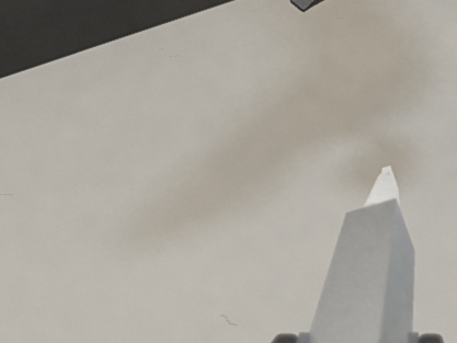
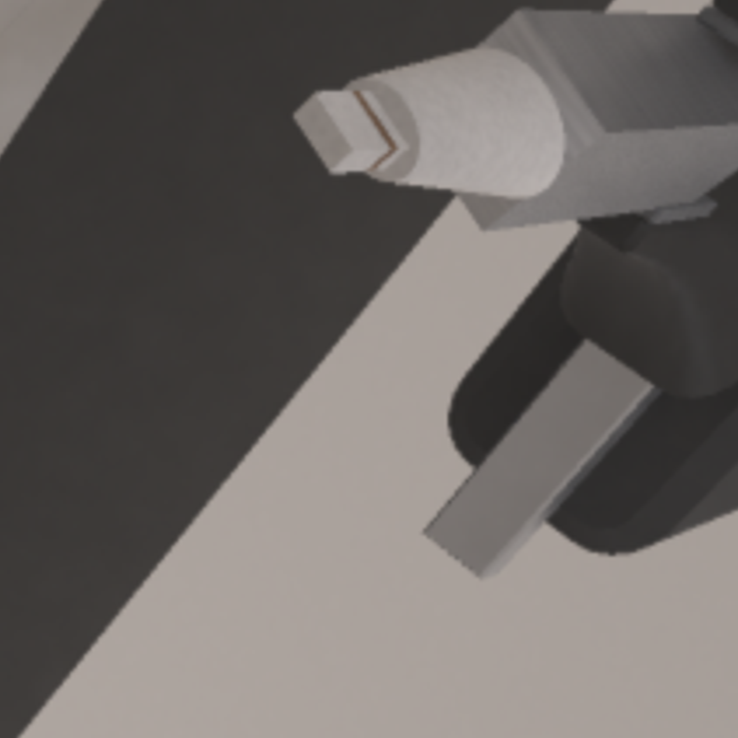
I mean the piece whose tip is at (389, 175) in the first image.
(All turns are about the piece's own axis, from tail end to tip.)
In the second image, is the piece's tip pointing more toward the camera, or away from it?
Toward

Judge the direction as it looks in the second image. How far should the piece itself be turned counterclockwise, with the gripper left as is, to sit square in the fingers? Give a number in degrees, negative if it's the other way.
18

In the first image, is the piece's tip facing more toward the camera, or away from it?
Away

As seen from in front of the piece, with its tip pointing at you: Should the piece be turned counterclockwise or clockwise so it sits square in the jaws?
Counterclockwise

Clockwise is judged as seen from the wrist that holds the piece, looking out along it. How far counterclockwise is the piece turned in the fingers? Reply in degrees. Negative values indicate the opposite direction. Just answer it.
18

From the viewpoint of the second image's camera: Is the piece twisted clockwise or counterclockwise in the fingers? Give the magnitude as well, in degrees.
Clockwise, 18°
